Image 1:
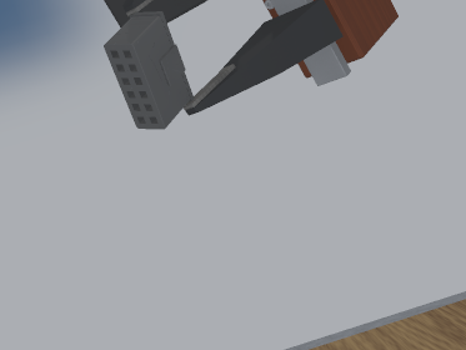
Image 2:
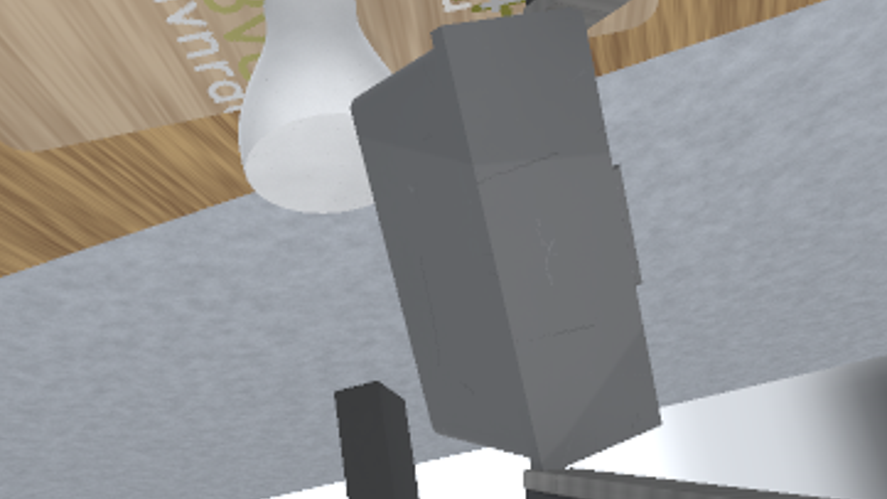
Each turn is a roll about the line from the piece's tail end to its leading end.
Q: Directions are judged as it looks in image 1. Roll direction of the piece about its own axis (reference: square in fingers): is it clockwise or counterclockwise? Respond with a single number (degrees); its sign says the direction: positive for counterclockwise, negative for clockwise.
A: -18
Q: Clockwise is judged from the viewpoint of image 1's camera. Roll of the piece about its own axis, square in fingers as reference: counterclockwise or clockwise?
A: Clockwise
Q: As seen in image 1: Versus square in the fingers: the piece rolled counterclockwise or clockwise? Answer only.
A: Clockwise
